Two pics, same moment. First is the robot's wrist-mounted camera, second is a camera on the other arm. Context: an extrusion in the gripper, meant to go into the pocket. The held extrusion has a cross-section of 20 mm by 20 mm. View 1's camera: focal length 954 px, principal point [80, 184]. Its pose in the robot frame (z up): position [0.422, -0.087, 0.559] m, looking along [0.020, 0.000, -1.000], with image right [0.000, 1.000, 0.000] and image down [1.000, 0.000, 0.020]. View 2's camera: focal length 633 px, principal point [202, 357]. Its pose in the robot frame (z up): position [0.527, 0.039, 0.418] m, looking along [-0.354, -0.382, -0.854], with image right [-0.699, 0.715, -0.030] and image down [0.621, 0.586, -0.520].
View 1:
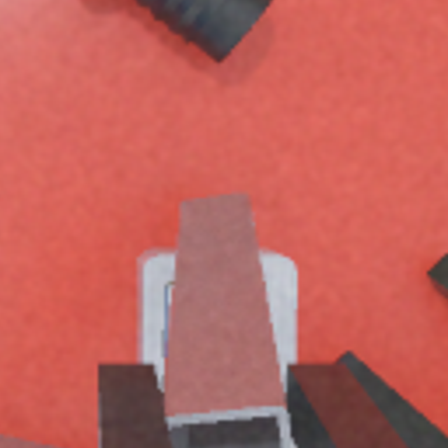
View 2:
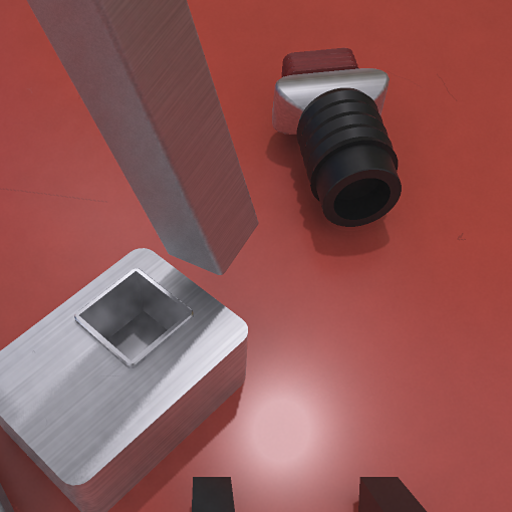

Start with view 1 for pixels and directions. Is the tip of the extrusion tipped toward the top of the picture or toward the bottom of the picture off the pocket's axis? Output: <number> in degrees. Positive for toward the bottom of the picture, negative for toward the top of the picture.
-13
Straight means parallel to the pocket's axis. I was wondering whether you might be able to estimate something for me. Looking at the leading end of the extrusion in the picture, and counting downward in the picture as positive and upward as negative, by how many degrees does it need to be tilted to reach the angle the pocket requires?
+13°
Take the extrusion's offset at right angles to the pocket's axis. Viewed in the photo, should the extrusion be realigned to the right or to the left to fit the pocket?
Left
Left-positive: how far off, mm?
-2.7 mm
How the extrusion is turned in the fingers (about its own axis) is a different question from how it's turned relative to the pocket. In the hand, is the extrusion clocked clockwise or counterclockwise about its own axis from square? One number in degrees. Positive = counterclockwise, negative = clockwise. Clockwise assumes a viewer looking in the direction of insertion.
10
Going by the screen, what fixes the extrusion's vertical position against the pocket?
Bring it lower
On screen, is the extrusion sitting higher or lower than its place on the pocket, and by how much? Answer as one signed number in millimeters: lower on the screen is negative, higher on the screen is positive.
+29.4 mm
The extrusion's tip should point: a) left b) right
a
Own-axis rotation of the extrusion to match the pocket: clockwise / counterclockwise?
Clockwise
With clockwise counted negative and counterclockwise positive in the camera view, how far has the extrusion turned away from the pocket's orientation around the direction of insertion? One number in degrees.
+9°
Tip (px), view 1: [219, 228]
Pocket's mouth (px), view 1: [205, 323]
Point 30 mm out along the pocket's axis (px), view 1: [220, 342]
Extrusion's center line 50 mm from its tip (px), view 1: [222, 288]
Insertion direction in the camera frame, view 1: [0.00, -0.02, 1.00]
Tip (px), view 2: [212, 237]
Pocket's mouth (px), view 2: [133, 313]
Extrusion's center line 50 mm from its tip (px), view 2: [151, 97]
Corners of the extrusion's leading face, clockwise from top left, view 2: [203, 200], [260, 221], [222, 276], [165, 253]
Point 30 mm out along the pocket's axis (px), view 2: [118, 241]
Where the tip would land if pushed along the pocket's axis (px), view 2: [213, 259]
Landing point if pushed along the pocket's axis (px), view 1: [214, 226]
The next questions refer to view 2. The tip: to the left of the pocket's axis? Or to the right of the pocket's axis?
Right
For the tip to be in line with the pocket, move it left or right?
Left
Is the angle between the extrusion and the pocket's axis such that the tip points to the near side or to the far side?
Far side
